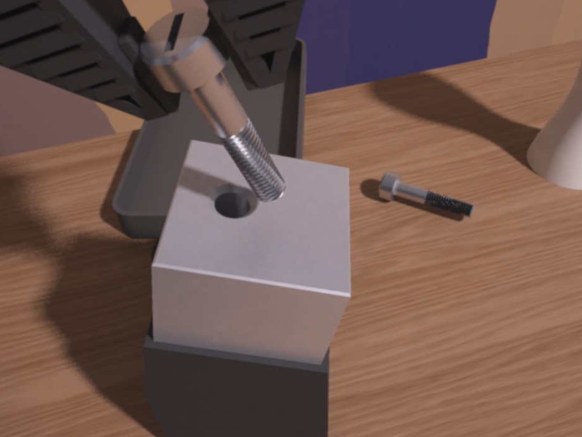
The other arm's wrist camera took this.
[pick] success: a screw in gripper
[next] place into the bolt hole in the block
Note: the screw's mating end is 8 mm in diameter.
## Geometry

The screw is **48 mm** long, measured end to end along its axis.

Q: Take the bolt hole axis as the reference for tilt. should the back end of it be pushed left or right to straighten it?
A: right
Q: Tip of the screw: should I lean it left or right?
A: Left.
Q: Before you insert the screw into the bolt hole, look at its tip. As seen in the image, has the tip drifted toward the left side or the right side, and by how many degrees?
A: The right side, 28 degrees
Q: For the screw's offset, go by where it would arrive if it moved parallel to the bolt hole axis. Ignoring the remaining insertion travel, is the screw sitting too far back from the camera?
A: No.
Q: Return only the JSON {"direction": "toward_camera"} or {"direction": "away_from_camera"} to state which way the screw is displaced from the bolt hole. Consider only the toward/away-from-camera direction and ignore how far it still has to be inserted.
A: {"direction": "toward_camera"}
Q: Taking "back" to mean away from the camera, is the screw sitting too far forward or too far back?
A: too far forward
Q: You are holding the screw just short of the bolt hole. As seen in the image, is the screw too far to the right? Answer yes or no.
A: Yes
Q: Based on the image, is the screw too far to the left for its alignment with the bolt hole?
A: No
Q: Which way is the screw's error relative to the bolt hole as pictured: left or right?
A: Right
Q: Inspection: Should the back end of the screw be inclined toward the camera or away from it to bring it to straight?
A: The back end should be inclined 11° away from the camera.
